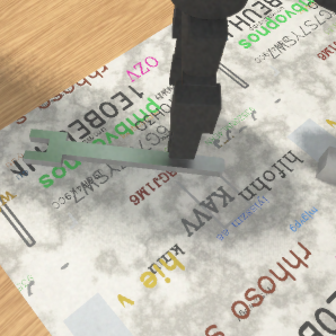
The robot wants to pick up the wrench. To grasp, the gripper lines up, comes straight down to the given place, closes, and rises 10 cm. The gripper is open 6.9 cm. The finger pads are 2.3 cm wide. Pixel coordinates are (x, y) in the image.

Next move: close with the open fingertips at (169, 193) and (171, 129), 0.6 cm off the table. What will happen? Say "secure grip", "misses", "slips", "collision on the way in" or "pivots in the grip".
secure grip
